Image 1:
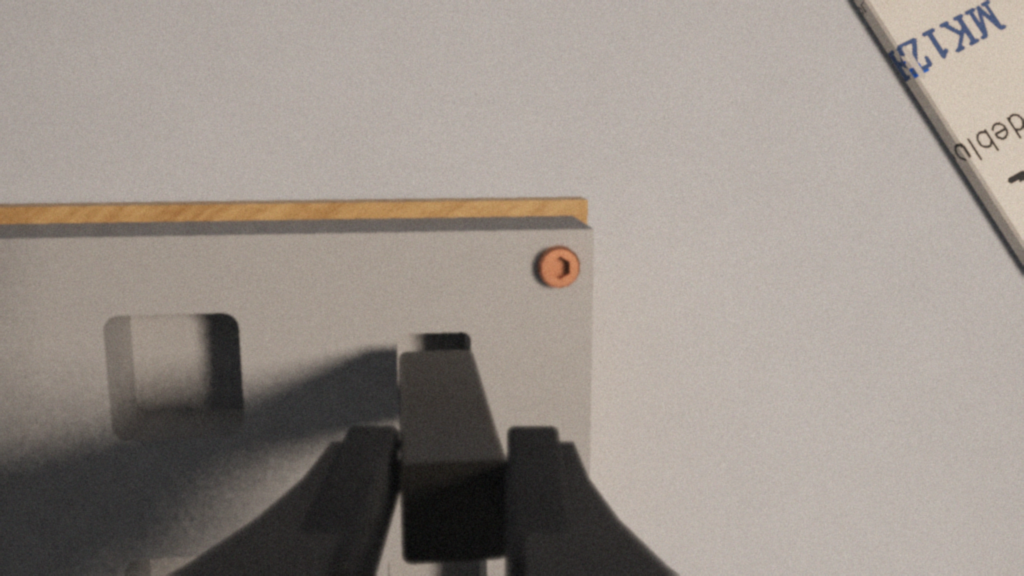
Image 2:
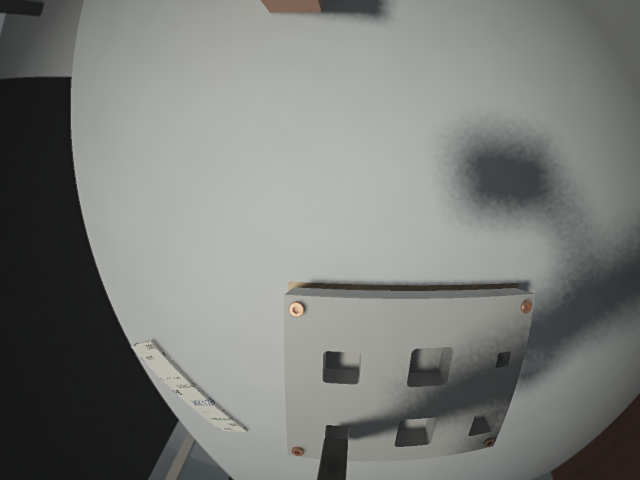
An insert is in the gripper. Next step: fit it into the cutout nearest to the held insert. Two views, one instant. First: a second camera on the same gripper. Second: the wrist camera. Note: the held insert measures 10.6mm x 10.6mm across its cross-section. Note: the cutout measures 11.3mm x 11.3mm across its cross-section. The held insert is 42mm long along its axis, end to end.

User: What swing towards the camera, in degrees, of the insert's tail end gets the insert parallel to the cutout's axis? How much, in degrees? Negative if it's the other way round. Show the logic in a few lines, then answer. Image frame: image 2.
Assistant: Tip at x=335, y=446
10 mm back along its center line: x=333, y=461
If it were straight, that would be at x=333, y=461
The difference has a component of 0.0 px away from the camera
At about 1.41 px/mm, that's 0.0 / 1.41 = 0.0 mm
Its tail end leans asin(0.0 / 10) = 0° that way
So: 0
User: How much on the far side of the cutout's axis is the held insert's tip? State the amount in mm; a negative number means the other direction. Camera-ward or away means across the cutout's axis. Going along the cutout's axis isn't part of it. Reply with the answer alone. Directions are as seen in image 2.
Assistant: 0.0
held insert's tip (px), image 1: x=437, y=386
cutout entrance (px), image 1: x=434, y=368
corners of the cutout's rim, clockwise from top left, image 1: x=396, y=334, x=471, y=331, x=471, y=402, x=398, y=405
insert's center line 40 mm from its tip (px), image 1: x=453, y=503
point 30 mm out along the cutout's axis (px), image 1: x=444, y=437
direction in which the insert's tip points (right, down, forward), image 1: [-0.12, -0.19, 0.97]
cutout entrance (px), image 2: x=336, y=433
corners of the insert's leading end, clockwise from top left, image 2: x=324, y=437, x=348, y=439, x=346, y=454, x=323, y=452
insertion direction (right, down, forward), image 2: [0.12, 0.01, 0.99]
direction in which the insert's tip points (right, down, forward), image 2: [0.12, 0.01, 0.99]
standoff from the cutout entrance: 9.3 mm
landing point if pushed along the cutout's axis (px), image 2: x=336, y=433
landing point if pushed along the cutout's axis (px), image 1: x=434, y=368
